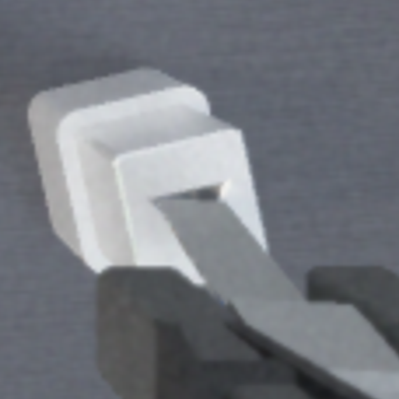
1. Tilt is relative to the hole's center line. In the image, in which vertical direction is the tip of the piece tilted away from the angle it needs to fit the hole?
Up

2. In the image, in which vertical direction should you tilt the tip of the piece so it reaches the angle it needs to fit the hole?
Down

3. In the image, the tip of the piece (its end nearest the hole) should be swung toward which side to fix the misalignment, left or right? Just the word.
left

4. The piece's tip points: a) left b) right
b

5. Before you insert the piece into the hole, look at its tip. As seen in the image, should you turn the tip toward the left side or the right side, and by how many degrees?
The left side, 8 degrees

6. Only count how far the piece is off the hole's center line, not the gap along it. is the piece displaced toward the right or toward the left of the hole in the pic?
toward the left

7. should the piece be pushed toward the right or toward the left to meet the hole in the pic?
toward the right

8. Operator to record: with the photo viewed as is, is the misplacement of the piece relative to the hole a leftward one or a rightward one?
Leftward

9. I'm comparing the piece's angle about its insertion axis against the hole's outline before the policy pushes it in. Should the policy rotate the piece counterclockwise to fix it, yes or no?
Yes.
